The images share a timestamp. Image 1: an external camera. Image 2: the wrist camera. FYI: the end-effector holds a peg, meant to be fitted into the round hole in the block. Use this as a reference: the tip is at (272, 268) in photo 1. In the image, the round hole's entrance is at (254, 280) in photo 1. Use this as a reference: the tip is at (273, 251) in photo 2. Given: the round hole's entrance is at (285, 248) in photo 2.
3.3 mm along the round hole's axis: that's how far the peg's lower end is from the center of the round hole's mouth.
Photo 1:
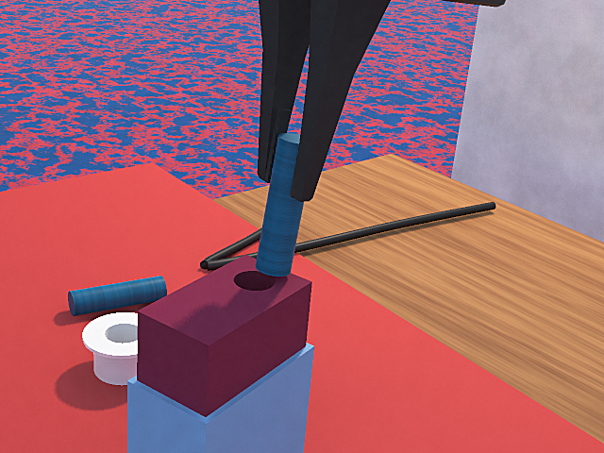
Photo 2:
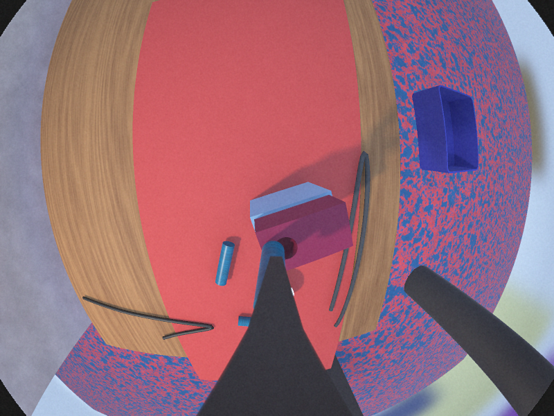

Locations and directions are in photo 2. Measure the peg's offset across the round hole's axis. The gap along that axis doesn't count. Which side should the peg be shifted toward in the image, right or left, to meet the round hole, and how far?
Right, 8.6 mm
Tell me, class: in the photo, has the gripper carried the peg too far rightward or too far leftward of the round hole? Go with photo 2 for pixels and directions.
It has carried it too far leftward.
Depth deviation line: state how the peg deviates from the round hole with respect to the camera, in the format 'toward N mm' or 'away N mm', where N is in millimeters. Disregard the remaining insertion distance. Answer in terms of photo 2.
toward 2.9 mm
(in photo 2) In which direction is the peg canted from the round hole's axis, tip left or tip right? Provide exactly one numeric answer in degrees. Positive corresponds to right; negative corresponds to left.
+7
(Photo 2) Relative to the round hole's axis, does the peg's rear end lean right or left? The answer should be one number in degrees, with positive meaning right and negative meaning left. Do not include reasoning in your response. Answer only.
-7
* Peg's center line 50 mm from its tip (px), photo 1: (294, 155)
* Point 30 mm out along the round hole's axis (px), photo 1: (258, 214)
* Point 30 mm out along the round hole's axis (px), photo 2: (294, 270)
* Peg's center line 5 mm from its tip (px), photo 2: (272, 254)
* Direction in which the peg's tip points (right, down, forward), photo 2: [0.00, -0.23, 0.97]
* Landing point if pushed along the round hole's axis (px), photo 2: (272, 249)
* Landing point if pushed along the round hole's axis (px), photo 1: (272, 275)
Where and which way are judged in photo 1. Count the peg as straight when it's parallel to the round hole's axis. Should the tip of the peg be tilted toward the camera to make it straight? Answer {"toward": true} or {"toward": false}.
{"toward": false}
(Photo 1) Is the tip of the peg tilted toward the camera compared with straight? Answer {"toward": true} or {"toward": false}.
{"toward": true}
